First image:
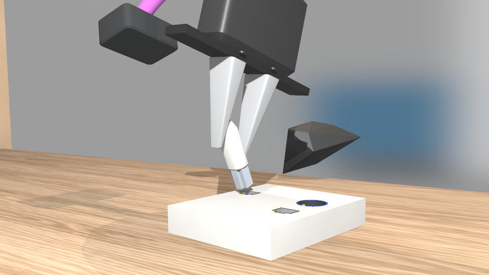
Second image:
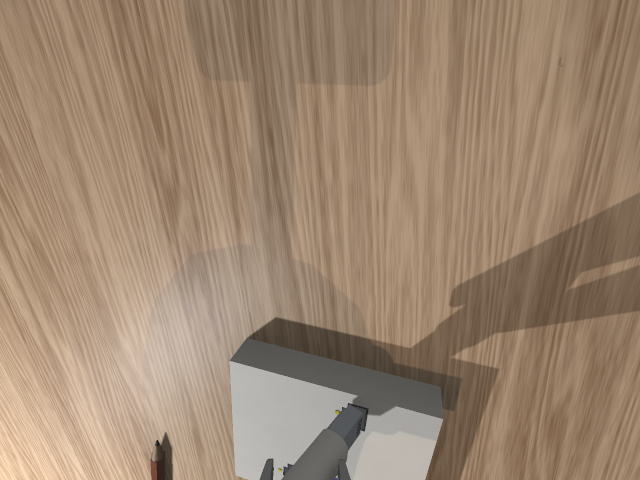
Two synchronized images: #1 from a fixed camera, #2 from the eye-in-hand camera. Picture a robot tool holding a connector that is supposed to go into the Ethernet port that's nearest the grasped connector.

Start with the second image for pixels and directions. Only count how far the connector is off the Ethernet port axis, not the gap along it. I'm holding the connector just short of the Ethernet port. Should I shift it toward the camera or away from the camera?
I should shift it away from the camera.

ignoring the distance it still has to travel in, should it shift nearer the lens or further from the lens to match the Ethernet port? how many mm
further from the lens, 4.5 mm

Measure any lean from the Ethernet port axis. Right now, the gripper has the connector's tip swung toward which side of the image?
Right
